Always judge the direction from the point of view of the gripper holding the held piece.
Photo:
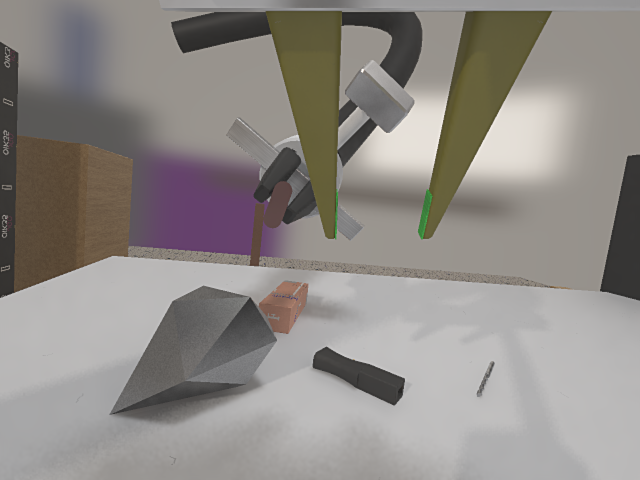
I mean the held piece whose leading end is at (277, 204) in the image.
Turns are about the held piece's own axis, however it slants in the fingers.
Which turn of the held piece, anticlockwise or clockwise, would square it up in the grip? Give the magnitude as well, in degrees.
Anticlockwise, 19°
